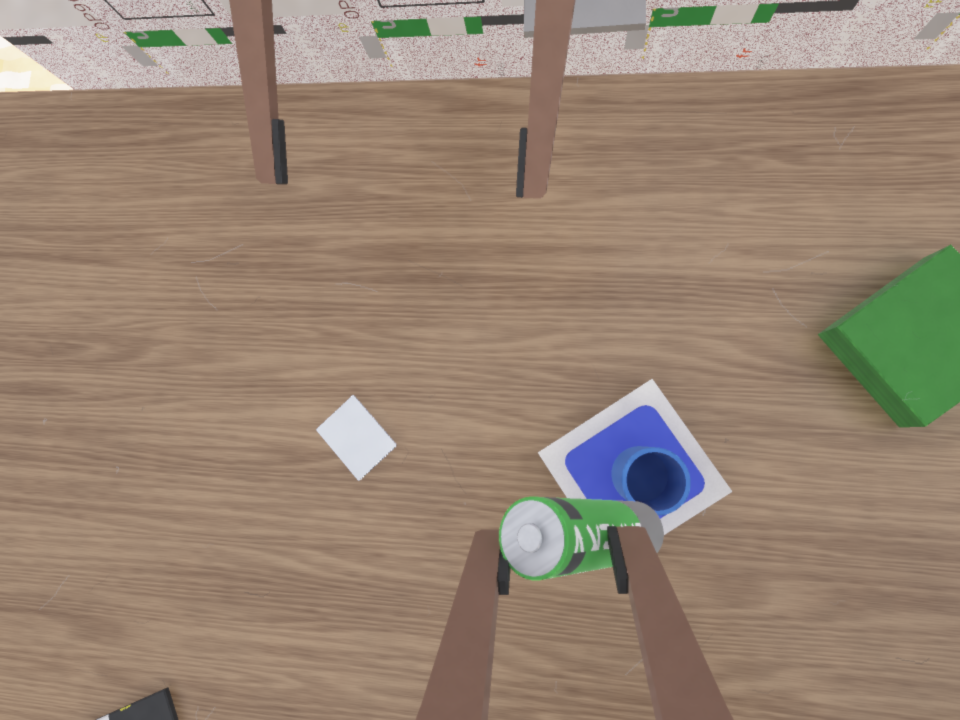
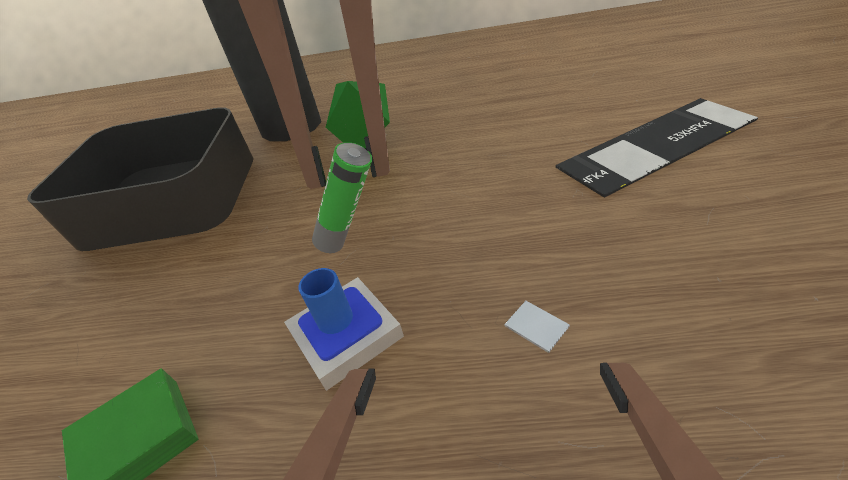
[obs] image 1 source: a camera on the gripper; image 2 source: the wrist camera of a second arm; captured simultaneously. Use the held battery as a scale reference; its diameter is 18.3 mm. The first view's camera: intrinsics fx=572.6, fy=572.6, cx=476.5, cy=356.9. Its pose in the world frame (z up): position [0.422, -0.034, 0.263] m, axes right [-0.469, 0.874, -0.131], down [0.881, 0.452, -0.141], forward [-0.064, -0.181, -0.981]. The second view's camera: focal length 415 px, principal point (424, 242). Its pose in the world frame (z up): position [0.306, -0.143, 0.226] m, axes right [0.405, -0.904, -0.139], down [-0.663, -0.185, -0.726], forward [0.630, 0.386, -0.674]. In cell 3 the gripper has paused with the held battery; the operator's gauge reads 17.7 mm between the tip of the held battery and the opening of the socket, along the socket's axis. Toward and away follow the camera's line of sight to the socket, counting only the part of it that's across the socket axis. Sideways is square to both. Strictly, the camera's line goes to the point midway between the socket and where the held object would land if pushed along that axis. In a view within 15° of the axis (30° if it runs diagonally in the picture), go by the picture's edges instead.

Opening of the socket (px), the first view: (656, 481)
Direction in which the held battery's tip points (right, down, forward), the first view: [0.58, 0.21, 0.79]
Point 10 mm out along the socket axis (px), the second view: (312, 270)
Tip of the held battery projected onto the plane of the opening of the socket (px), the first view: (628, 523)
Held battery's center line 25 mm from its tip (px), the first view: (603, 533)
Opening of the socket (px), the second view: (317, 282)
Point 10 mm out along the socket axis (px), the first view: (661, 483)
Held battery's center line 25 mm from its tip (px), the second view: (336, 211)
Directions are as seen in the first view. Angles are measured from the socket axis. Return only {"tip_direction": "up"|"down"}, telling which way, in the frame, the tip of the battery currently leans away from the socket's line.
{"tip_direction": "down"}
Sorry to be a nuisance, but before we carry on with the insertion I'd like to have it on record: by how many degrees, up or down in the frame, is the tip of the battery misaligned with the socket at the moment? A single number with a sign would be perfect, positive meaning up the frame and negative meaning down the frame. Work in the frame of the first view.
-6°
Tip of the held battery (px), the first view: (635, 531)
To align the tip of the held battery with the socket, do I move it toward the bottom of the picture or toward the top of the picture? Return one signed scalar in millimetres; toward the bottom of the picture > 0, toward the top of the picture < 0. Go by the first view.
-14
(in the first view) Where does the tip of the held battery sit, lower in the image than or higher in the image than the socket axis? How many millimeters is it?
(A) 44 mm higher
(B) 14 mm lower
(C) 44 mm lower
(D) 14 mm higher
B
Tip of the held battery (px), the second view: (327, 241)
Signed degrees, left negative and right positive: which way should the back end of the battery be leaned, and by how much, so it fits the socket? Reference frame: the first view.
+28°
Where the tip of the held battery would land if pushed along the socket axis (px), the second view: (336, 262)
